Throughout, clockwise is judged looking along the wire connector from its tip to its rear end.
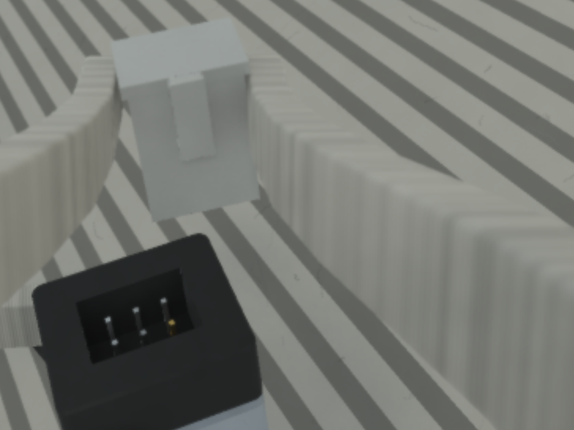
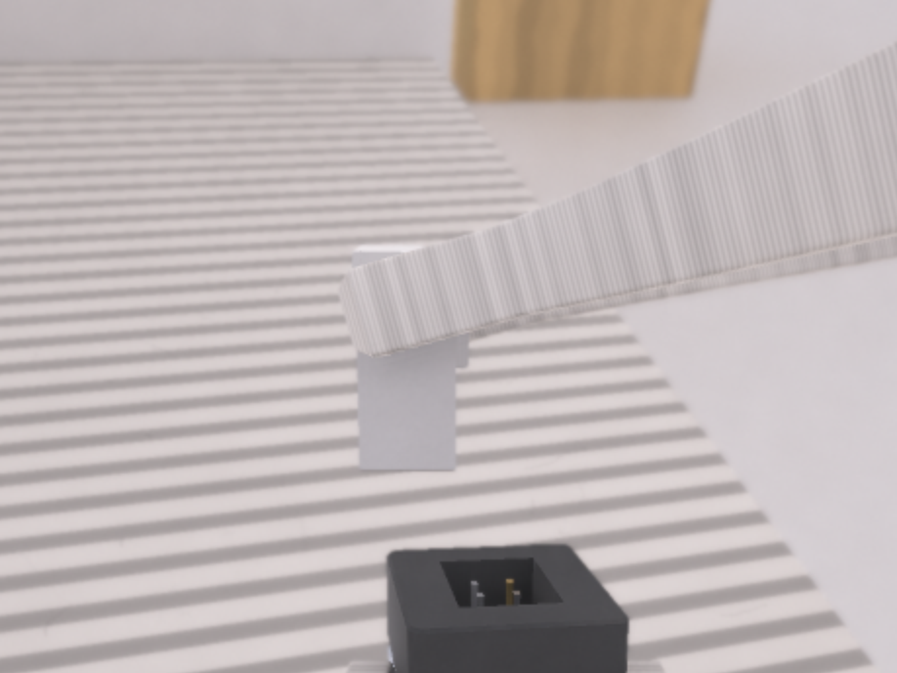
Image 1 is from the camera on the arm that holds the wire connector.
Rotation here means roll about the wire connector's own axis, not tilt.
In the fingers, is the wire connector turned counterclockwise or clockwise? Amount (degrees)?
clockwise, 10 deg
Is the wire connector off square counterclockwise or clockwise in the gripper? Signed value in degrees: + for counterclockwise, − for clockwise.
-10
